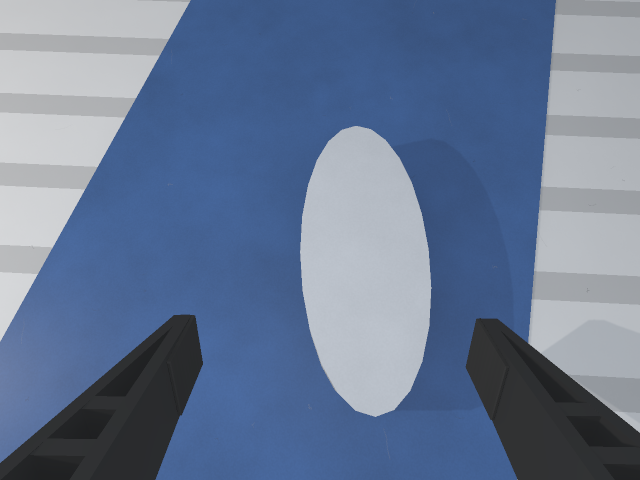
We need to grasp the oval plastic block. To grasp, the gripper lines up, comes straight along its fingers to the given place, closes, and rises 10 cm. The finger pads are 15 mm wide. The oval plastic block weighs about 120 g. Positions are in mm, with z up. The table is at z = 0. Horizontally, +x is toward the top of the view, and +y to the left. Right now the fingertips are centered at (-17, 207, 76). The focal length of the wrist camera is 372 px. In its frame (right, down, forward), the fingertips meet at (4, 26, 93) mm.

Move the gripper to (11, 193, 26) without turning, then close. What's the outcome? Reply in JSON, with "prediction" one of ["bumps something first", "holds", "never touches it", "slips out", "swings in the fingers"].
{"prediction": "holds"}

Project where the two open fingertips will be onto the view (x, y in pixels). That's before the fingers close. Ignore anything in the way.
(280, 280) and (449, 282)

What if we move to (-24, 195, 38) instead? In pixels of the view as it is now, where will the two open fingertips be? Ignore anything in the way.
(266, 372) and (466, 374)

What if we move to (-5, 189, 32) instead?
(289, 318) and (471, 320)

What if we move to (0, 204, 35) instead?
(248, 303) and (431, 305)
